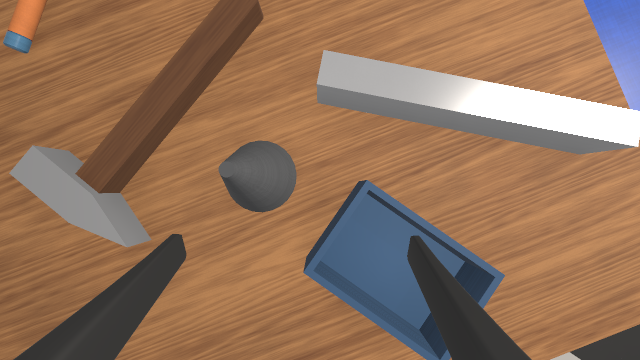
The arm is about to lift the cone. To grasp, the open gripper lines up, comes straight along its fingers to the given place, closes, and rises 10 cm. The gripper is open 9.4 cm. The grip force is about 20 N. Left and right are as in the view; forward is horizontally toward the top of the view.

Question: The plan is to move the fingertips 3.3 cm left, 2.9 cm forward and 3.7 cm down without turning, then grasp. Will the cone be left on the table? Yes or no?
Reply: No
